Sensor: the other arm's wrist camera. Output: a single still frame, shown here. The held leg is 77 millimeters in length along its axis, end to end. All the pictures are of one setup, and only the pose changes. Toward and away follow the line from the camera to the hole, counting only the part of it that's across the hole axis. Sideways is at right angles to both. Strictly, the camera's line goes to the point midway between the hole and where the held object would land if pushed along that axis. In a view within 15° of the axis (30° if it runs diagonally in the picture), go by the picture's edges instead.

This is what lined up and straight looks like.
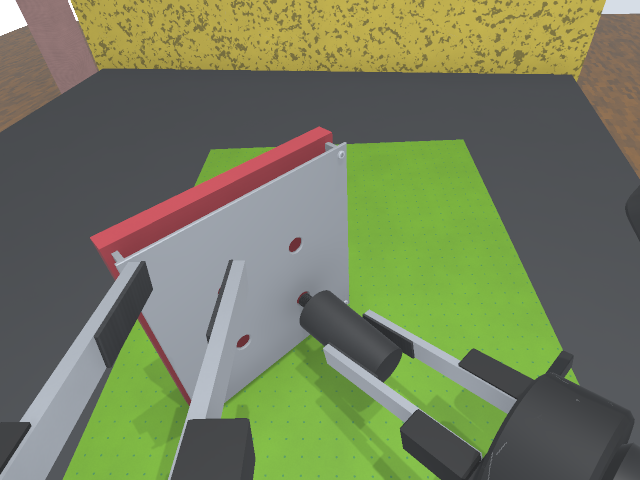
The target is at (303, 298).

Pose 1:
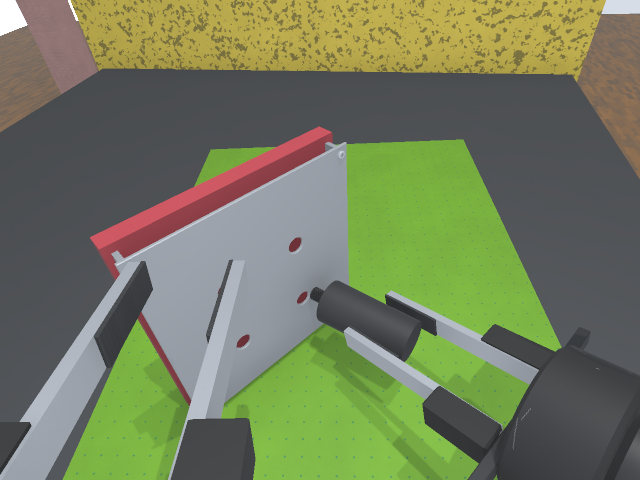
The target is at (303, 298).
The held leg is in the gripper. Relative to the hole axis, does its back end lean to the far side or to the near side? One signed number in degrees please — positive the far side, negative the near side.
5
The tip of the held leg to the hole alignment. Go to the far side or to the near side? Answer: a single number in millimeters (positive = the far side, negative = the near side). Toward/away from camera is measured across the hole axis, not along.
-4
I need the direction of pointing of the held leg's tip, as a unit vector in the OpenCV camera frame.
[-0.81, -0.34, 0.47]

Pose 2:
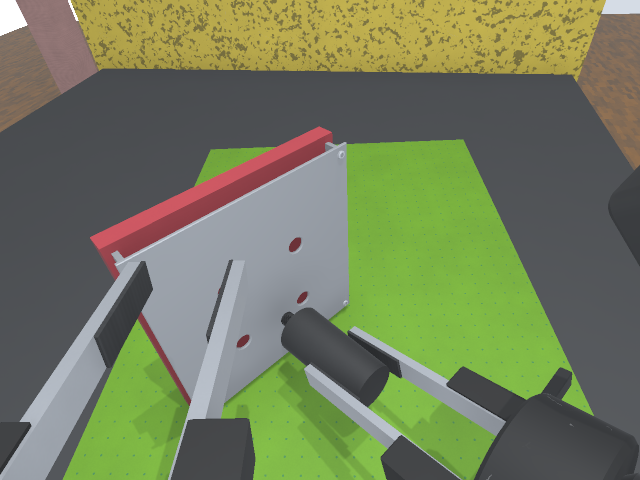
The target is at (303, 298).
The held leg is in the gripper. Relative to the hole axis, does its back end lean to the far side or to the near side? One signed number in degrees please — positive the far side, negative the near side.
-4
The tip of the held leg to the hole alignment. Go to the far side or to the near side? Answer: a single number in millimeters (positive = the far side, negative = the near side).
10
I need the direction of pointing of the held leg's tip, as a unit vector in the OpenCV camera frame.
[-0.68, -0.39, 0.61]

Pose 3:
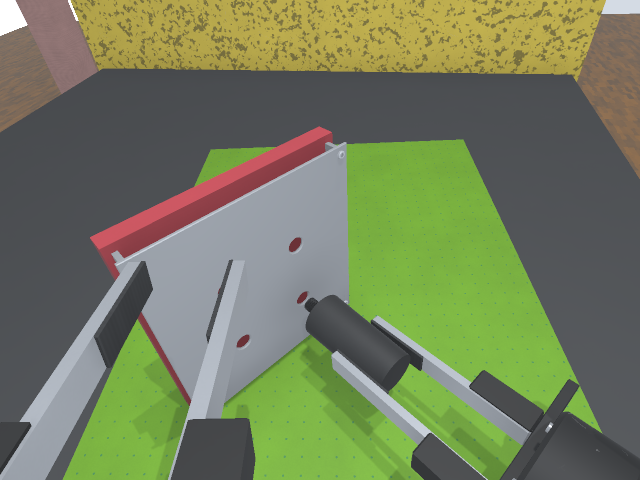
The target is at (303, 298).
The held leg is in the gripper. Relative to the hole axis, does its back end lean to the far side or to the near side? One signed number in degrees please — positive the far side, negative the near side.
0
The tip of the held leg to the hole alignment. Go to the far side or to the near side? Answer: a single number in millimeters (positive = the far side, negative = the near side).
0
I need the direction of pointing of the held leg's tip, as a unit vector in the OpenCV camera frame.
[-0.68, -0.46, 0.57]

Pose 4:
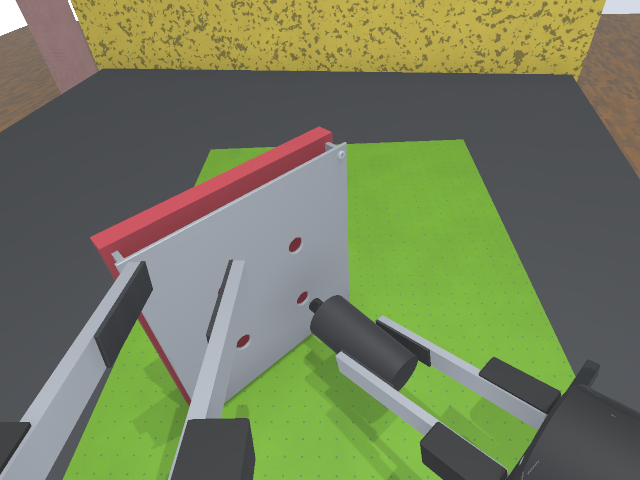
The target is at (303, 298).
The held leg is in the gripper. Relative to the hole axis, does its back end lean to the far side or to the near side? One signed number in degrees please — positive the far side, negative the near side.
0
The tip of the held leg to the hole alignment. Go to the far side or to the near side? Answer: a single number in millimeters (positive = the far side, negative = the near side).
4
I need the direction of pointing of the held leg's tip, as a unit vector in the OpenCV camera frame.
[-0.68, -0.46, 0.57]

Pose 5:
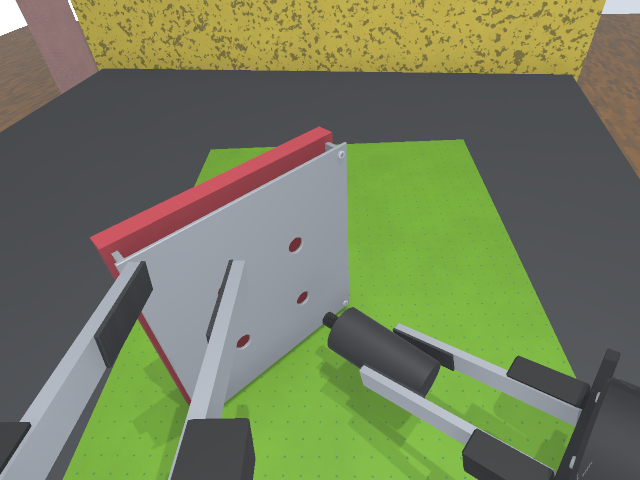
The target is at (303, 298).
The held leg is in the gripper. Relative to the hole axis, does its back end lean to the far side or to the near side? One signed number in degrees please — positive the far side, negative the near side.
3
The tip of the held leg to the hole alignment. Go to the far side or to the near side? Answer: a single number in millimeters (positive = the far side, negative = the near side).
0
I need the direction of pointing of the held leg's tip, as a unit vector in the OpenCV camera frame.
[-0.76, -0.40, 0.52]
